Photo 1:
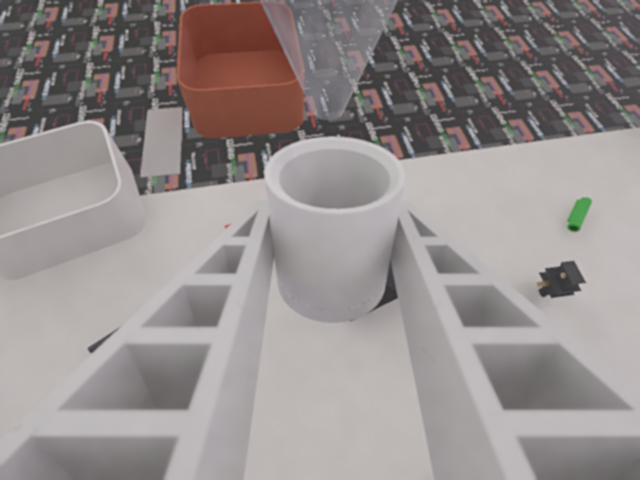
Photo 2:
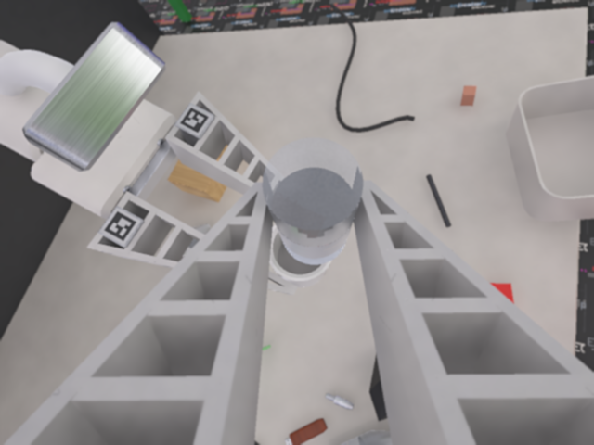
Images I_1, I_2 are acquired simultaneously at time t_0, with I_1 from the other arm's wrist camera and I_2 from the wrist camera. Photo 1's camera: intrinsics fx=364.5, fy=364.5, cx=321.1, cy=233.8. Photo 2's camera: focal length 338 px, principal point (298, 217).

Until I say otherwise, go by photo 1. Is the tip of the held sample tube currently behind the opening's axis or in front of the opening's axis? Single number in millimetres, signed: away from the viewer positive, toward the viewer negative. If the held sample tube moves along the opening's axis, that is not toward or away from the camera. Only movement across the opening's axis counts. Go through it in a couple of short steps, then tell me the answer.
Tip at (328, 113), opening at (334, 169)
Gap along the axis ≈ 12.2 mm
Pushed straight in, it lands at (327, 154)
Its miss has a component of 14.8 px away from the viewer
Scale that way ≈ 1.9 px/mm
Offset = 14.8 / 1.9 = 7.8 mm
Answer: 7.8
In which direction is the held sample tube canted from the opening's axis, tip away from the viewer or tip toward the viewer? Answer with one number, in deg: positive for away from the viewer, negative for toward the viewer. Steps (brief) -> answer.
Tip at (328, 113)
20 mm back along its center line: (328, 27)
If it were straight, that would be at (329, 26)
The difference has a component of 1.1 px toward the viewer
At about 1.11 px/mm, that's 1.1 / 1.11 = 1.0 mm
Its tail end leans asin(1.0 / 20) = 3° that way, so its tip points away from the viewer
Answer: 3
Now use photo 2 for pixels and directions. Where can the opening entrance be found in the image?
(300, 246)
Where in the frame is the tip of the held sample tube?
(315, 245)
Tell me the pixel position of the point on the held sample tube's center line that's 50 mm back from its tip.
(313, 213)
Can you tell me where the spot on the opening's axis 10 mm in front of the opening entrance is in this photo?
(299, 242)
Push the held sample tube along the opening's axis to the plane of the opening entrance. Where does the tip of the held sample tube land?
(314, 250)
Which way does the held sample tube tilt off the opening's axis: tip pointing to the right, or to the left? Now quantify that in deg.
Right, 2 degrees
